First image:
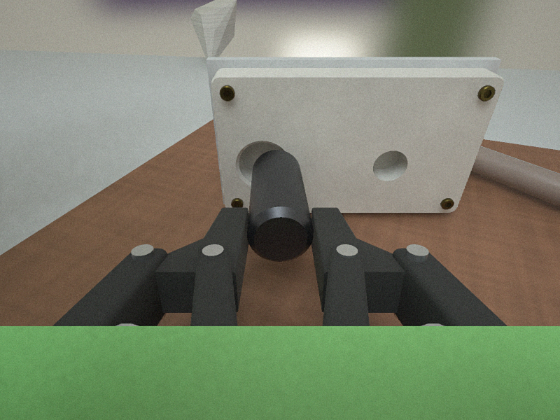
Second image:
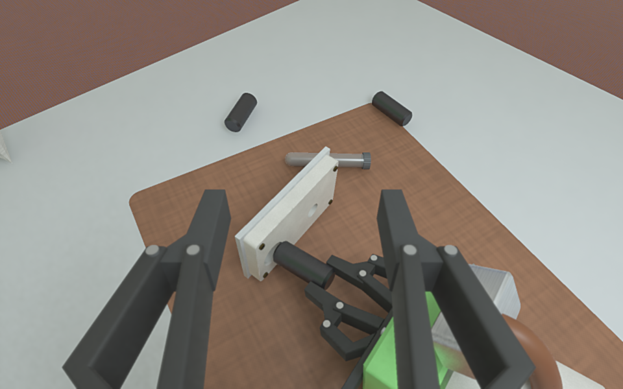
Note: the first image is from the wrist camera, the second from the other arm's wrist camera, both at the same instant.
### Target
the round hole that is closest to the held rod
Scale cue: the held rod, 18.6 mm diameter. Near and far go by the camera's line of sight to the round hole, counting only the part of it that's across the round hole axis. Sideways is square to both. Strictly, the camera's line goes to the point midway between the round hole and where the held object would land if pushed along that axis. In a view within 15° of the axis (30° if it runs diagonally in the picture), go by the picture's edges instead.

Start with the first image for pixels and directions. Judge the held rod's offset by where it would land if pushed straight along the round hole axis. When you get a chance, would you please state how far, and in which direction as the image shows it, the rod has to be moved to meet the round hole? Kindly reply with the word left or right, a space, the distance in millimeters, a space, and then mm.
left 5.2 mm
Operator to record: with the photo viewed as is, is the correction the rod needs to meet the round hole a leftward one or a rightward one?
Leftward
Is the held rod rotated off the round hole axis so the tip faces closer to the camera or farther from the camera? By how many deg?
5 degrees farther
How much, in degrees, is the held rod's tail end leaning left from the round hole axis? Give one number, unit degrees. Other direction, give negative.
-2
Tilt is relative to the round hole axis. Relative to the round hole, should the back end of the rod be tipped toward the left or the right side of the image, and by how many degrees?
Toward the left side, 2 degrees
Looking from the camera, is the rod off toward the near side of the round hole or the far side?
Far side
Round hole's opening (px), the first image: (263, 166)
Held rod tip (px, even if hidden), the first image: (276, 170)
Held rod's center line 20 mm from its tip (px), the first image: (277, 194)
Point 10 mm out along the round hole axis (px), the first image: (261, 179)
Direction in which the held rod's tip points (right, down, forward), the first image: [-0.04, -0.51, 0.86]
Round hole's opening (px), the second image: (273, 253)
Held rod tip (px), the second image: (278, 250)
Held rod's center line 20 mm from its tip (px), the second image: (300, 263)
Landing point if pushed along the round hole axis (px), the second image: (277, 249)
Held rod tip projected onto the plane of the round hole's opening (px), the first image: (276, 169)
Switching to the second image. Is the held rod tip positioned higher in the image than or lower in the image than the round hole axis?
Higher
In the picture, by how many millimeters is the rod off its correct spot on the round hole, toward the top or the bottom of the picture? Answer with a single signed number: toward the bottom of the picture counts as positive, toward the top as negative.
-4.3 mm
